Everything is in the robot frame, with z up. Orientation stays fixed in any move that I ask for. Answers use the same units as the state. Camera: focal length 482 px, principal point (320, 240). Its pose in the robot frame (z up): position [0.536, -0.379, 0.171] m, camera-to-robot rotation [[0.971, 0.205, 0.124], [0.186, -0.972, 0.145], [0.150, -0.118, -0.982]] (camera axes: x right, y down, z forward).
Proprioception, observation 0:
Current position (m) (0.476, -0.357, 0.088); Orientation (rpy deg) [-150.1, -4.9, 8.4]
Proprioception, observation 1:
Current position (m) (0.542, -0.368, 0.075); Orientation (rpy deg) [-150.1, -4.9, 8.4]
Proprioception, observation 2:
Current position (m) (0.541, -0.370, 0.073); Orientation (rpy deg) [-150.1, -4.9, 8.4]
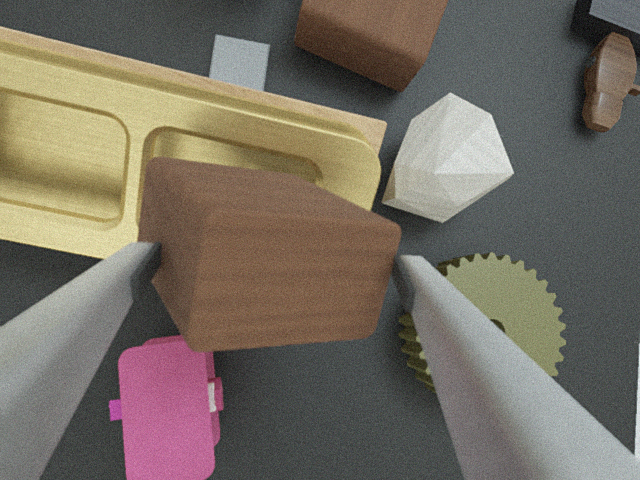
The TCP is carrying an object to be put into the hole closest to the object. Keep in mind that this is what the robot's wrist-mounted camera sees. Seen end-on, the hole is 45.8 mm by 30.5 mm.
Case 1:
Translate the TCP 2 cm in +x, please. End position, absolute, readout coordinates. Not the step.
(0.561, -0.370, 0.073)
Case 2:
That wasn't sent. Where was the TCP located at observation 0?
(0.476, -0.357, 0.088)
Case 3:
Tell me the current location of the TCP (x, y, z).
(0.541, -0.370, 0.073)
